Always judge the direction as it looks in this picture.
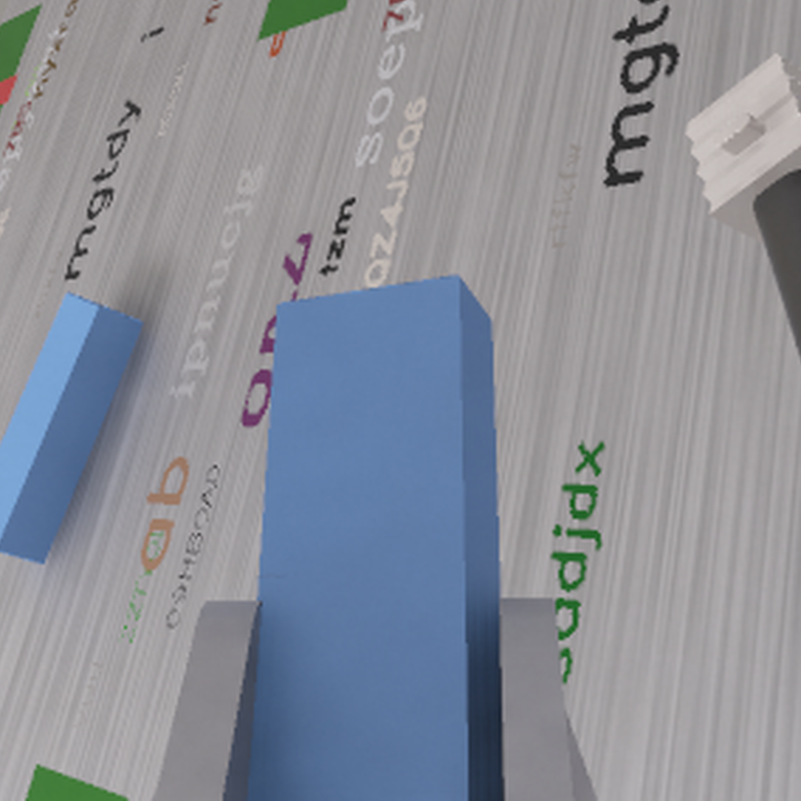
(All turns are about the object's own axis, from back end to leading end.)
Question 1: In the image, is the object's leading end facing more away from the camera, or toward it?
away

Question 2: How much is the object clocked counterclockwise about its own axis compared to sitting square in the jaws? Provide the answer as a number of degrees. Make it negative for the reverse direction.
17
